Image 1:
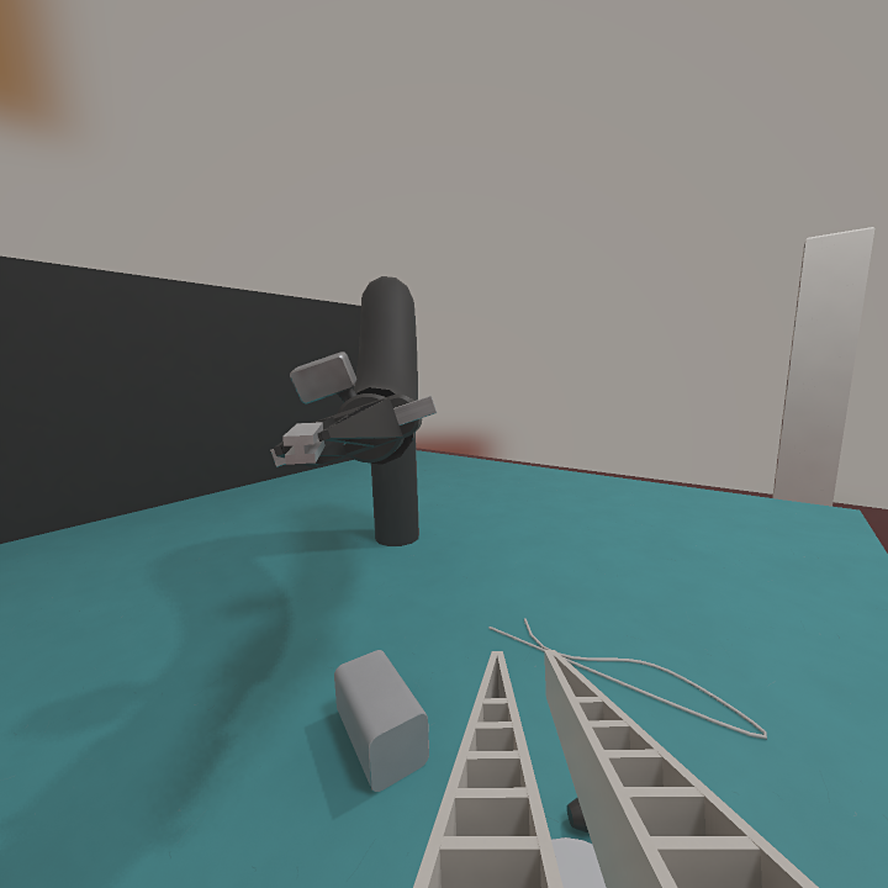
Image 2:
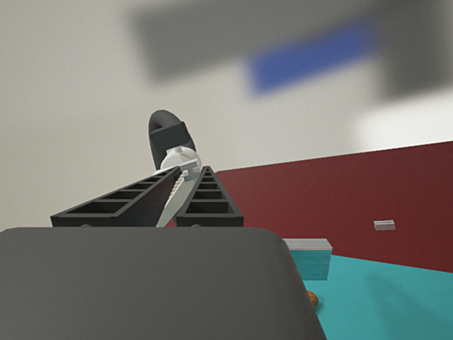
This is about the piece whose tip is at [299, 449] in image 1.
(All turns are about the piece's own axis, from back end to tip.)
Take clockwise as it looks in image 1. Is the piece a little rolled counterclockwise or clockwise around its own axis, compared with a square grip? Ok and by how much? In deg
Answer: 17° clockwise
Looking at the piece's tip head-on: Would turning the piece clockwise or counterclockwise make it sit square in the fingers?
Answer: Counterclockwise
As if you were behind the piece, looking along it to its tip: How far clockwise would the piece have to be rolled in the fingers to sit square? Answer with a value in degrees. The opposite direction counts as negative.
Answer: 17
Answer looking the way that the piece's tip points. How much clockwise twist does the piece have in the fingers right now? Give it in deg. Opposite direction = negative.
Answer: -17
